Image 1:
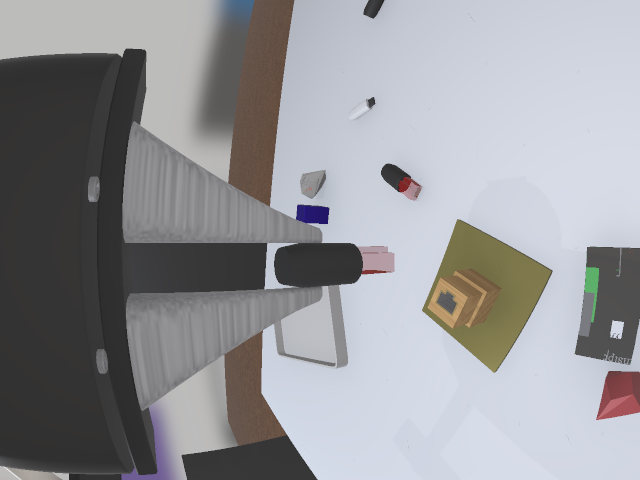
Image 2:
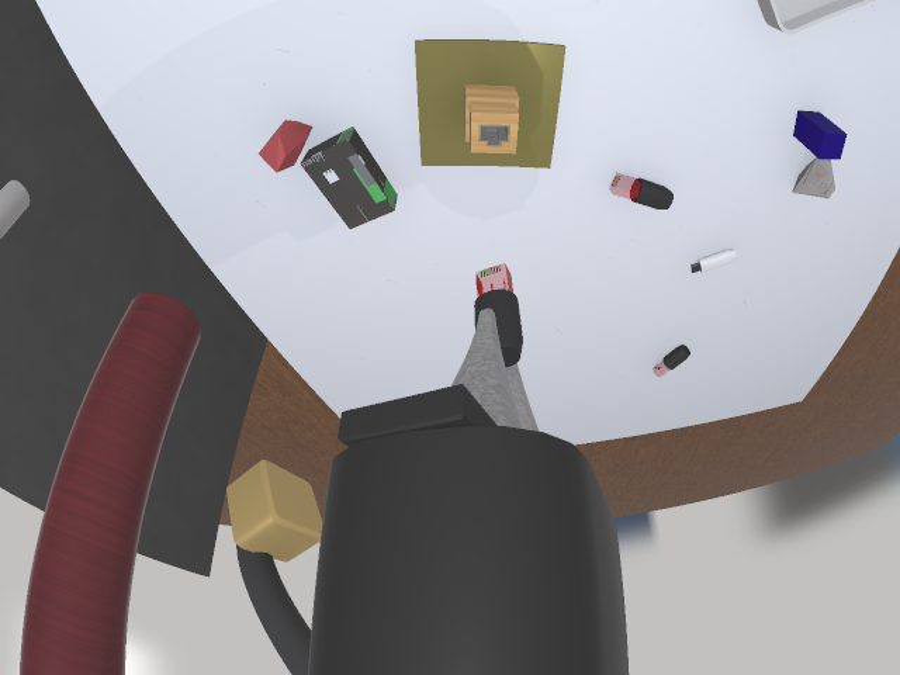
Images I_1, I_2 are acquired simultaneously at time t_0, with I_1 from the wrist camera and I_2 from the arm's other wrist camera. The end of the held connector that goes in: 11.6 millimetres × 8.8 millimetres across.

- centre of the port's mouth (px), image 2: (494, 133)
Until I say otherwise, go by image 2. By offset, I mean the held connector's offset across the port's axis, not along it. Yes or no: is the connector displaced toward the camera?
No
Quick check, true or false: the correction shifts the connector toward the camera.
True
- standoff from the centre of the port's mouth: 6.02 cm
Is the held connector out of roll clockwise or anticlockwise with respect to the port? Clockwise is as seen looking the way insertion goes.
anticlockwise
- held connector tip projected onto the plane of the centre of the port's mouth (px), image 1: (471, 256)
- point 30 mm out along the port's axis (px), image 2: (500, 164)
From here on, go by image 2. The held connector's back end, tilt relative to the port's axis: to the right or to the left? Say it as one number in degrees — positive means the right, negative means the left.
0
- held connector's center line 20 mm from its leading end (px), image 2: (497, 313)
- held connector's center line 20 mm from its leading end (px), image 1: (336, 263)
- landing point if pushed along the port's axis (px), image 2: (484, 188)
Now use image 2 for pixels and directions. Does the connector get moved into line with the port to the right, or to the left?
right
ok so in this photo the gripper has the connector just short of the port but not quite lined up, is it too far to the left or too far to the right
too far to the left
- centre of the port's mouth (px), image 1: (446, 302)
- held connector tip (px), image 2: (493, 273)
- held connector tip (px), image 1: (383, 261)
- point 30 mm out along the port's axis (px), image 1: (408, 311)
